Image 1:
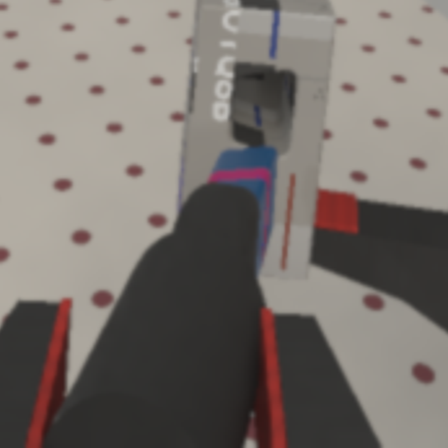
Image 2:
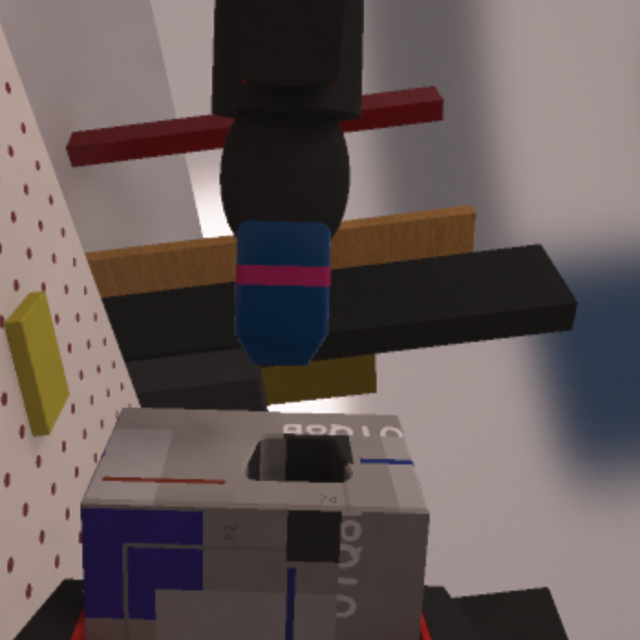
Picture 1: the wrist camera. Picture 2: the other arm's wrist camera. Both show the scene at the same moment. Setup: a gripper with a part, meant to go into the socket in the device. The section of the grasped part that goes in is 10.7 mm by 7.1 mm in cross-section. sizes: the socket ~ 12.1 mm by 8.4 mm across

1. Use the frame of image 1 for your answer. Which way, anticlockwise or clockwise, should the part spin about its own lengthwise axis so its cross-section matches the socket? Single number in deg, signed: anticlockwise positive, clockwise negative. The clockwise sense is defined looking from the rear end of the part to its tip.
-2
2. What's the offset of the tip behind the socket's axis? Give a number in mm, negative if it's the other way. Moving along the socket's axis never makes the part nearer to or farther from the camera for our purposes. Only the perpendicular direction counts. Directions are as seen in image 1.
1.9
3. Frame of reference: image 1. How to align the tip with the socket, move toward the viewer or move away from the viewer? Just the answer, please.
toward
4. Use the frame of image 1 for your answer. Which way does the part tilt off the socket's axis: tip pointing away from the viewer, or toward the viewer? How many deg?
3° away
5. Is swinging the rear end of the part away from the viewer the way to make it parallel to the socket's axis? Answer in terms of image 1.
yes
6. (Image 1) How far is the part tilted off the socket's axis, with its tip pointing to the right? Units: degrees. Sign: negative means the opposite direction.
13
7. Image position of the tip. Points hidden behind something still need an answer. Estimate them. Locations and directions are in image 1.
[251, 171]
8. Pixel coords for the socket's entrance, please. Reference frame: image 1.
[263, 112]
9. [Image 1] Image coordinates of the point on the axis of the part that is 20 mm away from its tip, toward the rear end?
[216, 266]
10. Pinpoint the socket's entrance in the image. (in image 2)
[296, 456]
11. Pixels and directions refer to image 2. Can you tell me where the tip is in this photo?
[279, 360]
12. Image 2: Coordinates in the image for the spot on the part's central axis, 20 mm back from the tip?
[284, 191]
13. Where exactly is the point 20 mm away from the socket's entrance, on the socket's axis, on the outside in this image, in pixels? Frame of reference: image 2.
[302, 297]
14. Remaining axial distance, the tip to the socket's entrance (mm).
11.3 mm
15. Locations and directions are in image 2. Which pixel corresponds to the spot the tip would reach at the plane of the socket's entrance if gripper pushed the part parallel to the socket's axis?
[276, 446]
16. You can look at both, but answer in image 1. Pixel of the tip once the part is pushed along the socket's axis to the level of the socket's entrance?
[247, 128]
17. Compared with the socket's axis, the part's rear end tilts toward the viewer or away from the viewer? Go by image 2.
away
